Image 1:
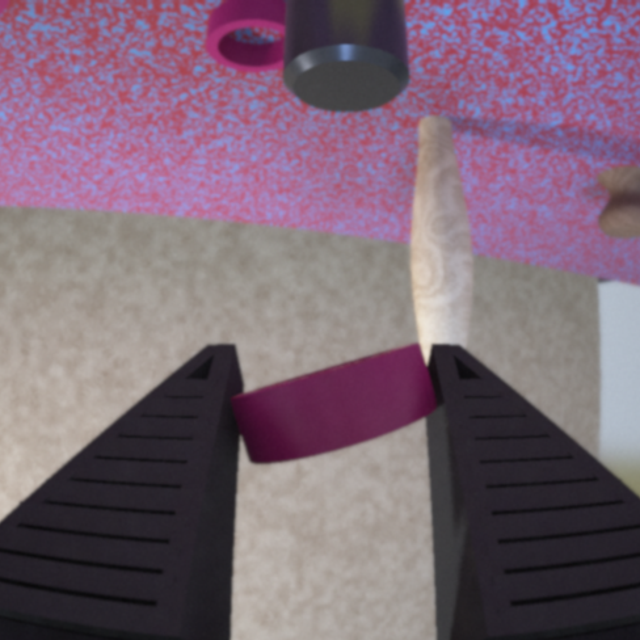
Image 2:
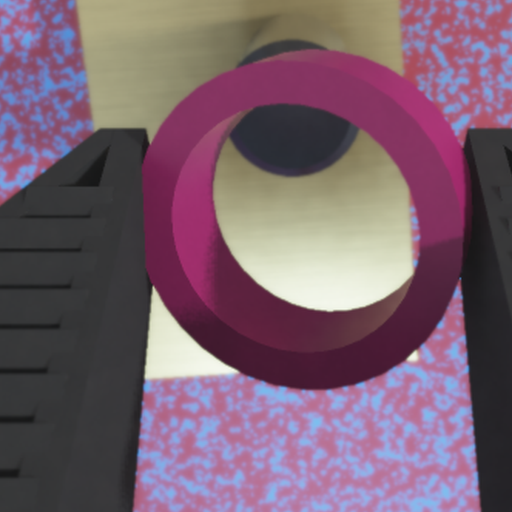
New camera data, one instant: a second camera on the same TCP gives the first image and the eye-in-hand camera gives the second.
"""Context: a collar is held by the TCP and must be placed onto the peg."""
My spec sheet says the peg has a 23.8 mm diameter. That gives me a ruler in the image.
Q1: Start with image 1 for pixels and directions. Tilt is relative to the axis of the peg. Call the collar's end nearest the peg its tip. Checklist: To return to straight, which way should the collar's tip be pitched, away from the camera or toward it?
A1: The tip should be pitched 2° away from the camera.
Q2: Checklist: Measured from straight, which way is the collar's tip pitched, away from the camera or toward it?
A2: The tip is pitched 2° toward the camera.
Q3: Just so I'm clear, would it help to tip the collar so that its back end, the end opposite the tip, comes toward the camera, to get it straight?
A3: Yes
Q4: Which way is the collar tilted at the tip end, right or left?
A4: Left
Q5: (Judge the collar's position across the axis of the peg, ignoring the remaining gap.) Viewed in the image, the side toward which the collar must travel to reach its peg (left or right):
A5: Right
